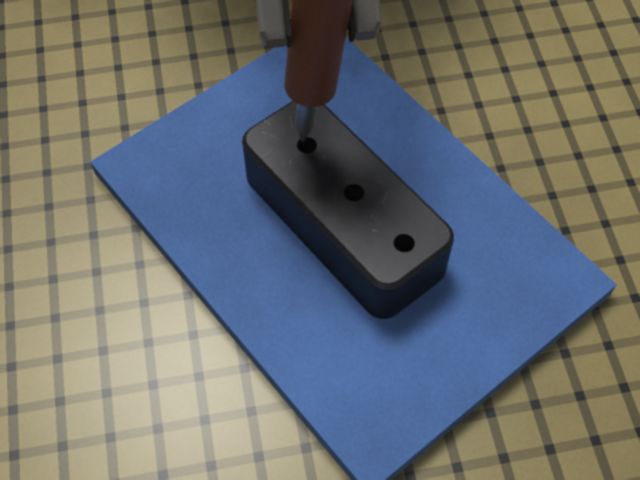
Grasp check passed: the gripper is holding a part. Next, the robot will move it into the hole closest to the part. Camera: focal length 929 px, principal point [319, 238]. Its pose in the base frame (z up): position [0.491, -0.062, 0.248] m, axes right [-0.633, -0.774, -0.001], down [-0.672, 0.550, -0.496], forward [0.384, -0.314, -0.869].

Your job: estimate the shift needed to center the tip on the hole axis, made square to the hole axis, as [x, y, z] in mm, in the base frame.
[-0.6, -0.9, 0.0]

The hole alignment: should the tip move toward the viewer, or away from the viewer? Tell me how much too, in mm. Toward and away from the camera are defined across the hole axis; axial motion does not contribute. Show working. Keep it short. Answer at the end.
Tip at [302, 140], hole at [306, 145]
Gap along the axis ≈ 2.1 mm
Pushed straight in, it lands at [302, 145]
Its miss has a component of 0.2 px toward the viewer
Scale that way ≈ 3.0 px/mm
Offset = 0.2 / 3.0 = 0.1 mm
So: 0.1 mm away

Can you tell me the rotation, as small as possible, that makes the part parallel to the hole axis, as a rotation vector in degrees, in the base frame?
[-5, 3, 0]

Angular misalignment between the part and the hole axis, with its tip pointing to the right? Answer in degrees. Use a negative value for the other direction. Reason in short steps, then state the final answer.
Tip at [302, 140]
50 mm back along its center line: [321, 9]
If it were straight, that would be at [298, 10]
The difference has a component of 22.2 px to the right
At about 4.45 px/mm, that's 22.2 / 4.45 = 5.0 mm
Its top leans asin(5.0 / 50) = 6° that way, so its tip points to the left
So: -6

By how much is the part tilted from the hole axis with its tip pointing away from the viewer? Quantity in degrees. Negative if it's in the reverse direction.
0

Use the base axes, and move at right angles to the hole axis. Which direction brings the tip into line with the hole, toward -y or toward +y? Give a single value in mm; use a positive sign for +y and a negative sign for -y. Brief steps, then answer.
Move to the right ≈ 1.1 mm, along [-0.61, -0.79, 0.00]
Move away from the viewer ≈ 0.1 mm, along [0.79, -0.61, 0.00]
y: 1.1 × -0.79 + 0.1 × -0.61 = -0.9 mm
So: -0.9

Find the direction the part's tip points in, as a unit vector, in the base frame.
[0.06, 0.08, -1.00]
